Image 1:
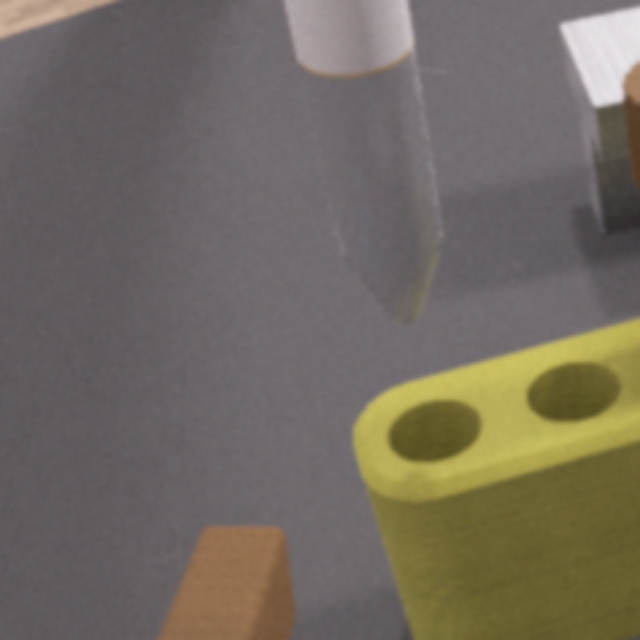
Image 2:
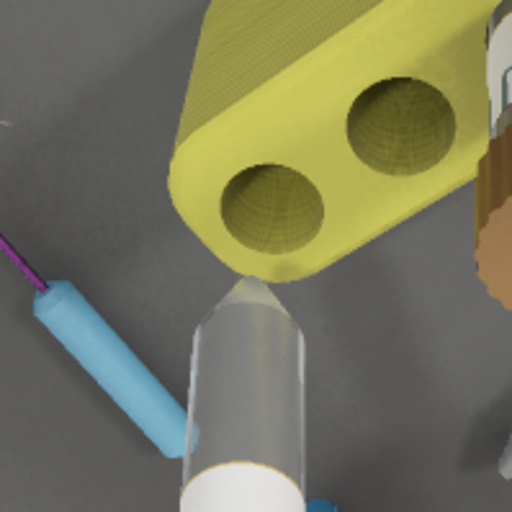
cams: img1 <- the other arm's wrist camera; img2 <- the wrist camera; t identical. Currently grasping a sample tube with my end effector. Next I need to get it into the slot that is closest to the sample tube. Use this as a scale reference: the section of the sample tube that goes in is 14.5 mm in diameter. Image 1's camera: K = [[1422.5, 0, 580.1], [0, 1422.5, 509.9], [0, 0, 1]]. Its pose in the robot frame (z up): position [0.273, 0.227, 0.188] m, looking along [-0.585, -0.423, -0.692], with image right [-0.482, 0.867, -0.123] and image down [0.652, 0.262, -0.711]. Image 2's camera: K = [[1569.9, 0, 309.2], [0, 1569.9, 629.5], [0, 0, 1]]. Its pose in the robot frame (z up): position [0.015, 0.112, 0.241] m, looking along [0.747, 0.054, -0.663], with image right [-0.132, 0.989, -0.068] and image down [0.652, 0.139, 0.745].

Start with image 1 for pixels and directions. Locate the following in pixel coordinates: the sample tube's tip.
(405, 317)
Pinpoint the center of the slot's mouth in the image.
(434, 430)
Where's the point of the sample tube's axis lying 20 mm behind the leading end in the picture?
(384, 201)
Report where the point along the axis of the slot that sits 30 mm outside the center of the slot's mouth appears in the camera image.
(393, 271)
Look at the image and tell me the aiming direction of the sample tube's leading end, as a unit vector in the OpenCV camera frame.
[0.06, 0.70, 0.72]
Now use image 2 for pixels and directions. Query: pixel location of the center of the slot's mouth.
(271, 210)
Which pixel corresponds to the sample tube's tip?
(251, 286)
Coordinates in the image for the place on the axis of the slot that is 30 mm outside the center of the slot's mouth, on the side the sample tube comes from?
(252, 339)
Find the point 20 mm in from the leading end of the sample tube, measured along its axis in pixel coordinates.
(247, 382)
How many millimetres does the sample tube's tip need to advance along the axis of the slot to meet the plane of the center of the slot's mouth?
20.7 mm
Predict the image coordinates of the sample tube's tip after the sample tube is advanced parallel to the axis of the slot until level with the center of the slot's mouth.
(264, 200)
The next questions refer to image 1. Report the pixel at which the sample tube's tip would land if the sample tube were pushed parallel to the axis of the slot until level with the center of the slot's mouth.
(433, 423)
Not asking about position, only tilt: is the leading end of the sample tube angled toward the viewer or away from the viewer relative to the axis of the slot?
Away
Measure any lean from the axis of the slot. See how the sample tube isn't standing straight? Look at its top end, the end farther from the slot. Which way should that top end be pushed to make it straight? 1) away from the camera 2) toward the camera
1
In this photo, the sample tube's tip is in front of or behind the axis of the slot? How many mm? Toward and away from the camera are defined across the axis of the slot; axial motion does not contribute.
1.9 mm behind
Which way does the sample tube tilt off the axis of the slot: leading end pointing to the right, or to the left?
Left
